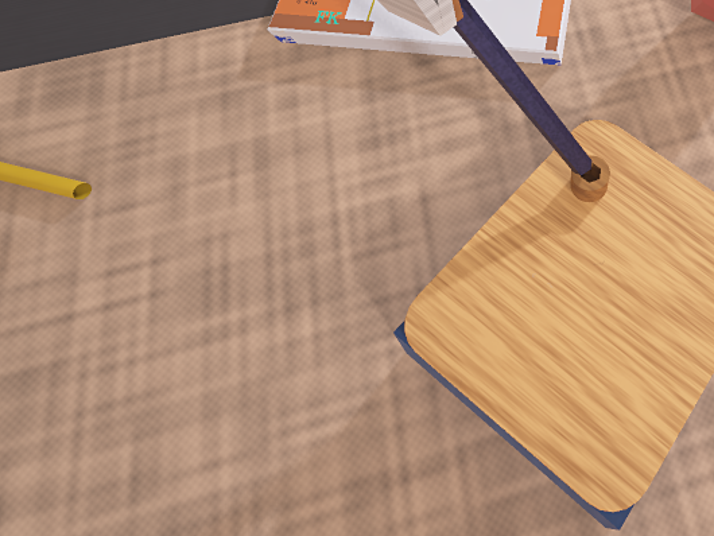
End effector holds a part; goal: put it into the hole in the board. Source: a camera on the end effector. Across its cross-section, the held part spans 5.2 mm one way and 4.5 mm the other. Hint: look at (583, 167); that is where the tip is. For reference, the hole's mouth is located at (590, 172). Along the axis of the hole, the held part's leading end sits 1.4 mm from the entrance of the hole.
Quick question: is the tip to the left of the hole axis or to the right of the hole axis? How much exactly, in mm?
2 mm left
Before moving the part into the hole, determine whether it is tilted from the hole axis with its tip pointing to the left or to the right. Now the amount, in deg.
32.3 degrees right
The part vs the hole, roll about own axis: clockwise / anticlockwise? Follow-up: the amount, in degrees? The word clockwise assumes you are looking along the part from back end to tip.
0.6 degrees anticlockwise
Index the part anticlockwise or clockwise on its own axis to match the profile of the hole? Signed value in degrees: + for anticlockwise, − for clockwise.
-0.6
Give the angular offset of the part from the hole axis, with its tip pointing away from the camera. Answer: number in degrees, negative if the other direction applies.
-14.2
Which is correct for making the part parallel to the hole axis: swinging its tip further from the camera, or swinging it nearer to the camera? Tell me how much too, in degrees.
14.2 degrees further
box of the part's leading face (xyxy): [574, 159, 592, 175]
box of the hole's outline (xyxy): [580, 162, 601, 182]
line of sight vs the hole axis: 25.6 degrees
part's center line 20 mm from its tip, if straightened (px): (587, 125)
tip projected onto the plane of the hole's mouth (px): (583, 170)
